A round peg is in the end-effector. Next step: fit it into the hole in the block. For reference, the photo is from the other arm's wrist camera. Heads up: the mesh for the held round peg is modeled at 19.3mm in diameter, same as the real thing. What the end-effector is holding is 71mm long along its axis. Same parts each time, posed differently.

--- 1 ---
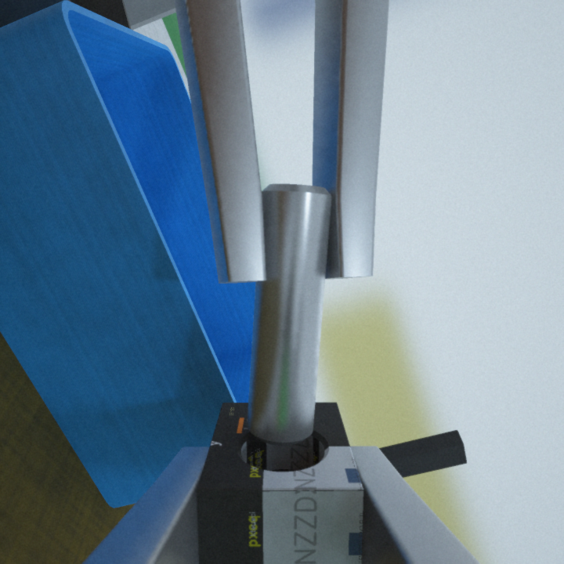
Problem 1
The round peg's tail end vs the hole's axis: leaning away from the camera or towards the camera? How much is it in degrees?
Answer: away, 1.3°
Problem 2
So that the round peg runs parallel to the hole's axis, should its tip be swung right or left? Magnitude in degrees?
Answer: right, 4.0°
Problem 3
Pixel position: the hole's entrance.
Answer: (282, 445)

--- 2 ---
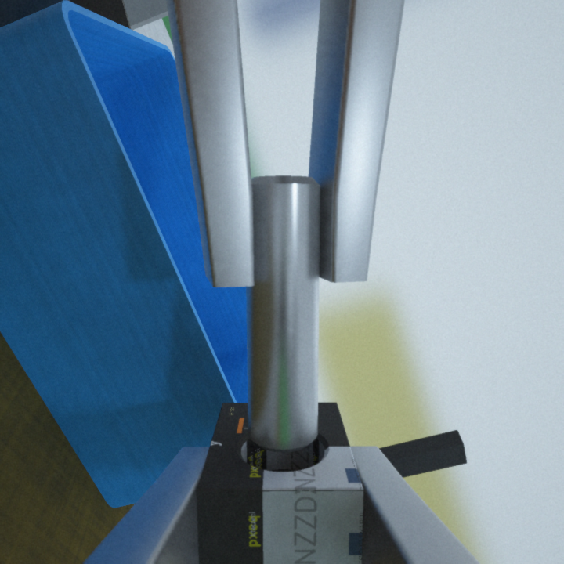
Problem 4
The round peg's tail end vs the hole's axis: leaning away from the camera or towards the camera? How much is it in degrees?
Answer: 0.0°
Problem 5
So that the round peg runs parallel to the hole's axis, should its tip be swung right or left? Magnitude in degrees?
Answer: 0.0°
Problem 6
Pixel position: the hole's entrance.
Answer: (282, 445)

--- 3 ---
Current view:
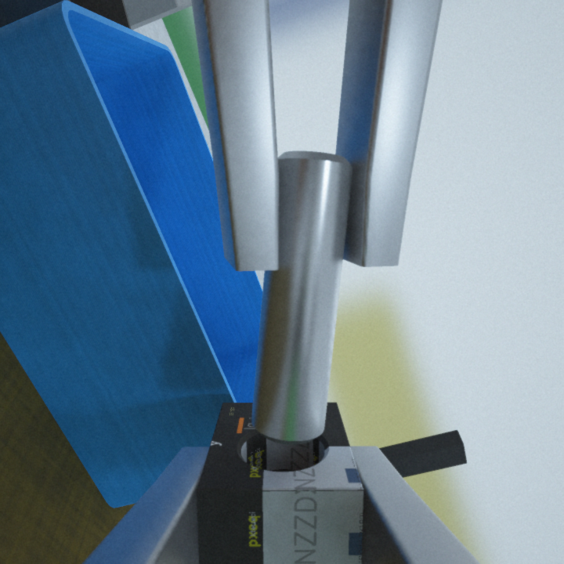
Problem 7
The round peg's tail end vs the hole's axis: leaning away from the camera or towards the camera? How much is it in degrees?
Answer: away, 1.0°
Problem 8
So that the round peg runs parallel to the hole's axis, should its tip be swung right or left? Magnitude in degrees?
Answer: right, 5.4°
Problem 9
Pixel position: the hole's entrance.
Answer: (282, 445)

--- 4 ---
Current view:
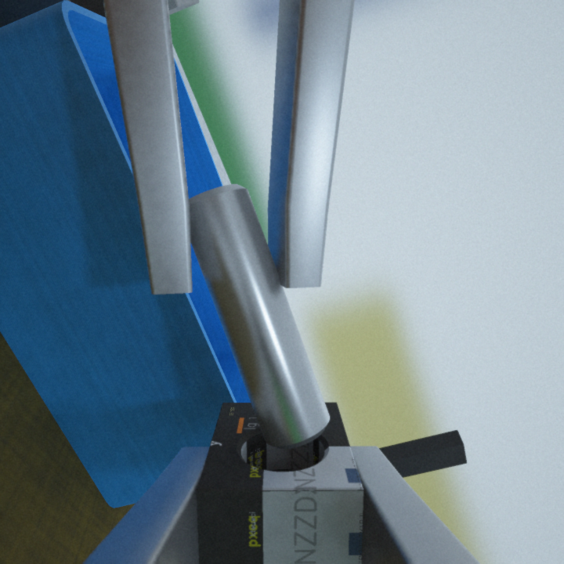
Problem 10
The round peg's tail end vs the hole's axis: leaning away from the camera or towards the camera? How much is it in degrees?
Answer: away, 3.9°
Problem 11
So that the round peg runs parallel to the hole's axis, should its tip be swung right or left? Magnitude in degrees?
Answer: left, 19.8°
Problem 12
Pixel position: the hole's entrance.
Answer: (282, 445)

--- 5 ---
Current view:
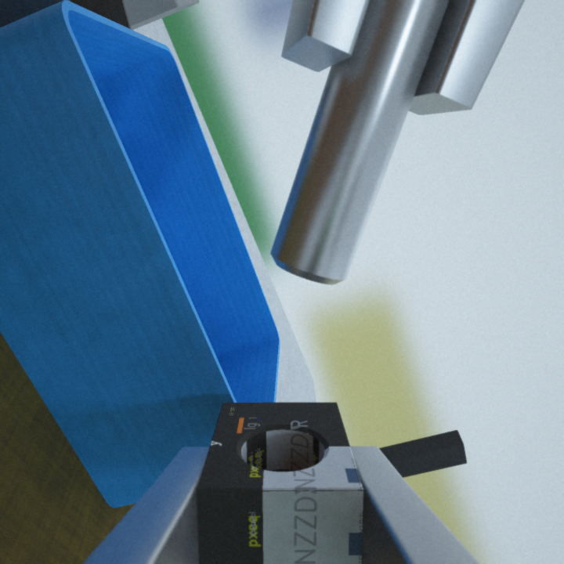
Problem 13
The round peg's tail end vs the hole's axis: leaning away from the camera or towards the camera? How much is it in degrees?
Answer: towards, 3.6°
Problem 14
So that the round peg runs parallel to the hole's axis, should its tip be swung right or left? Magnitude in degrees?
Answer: right, 18.4°
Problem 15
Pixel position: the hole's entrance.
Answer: (282, 445)

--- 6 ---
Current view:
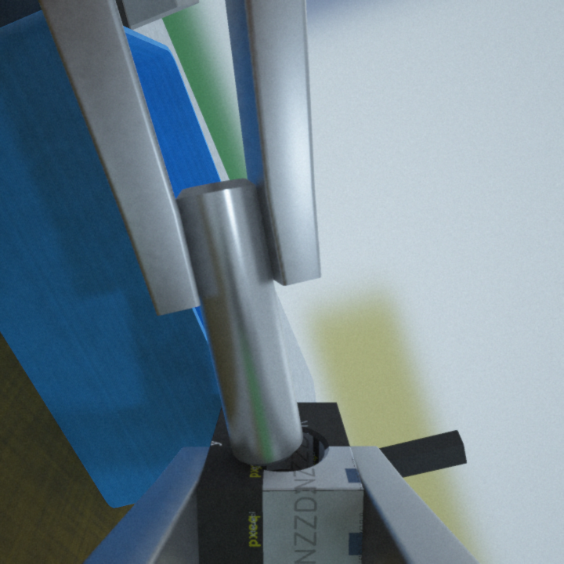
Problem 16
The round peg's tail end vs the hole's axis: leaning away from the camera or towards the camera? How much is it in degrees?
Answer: towards, 2.8°
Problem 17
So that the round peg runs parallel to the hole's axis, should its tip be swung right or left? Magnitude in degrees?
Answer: left, 10.2°
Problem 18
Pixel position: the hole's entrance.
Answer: (282, 445)

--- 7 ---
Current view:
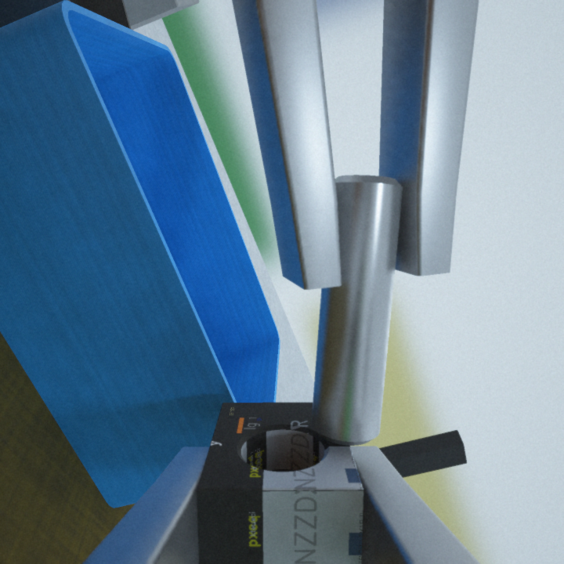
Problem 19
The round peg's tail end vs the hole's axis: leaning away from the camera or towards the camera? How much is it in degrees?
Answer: away, 2.3°
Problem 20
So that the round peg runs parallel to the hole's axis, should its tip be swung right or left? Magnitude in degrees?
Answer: right, 3.7°
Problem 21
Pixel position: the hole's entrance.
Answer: (282, 445)

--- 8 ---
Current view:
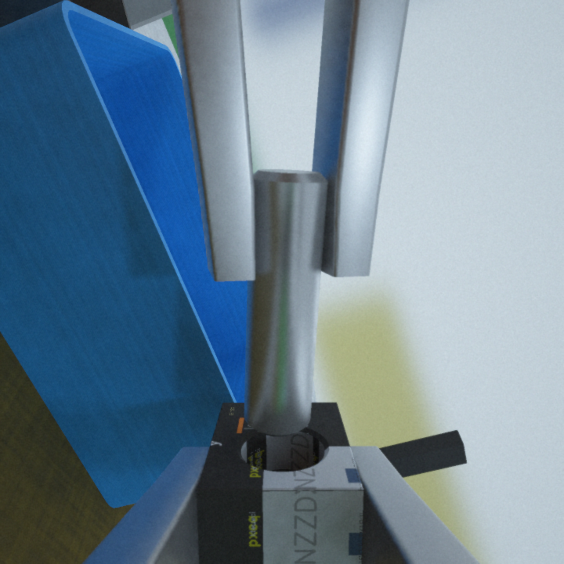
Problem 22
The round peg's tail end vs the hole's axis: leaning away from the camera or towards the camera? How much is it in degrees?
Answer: towards, 8.1°
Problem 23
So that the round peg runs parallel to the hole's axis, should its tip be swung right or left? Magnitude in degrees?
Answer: right, 2.7°
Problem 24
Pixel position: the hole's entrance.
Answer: (282, 445)
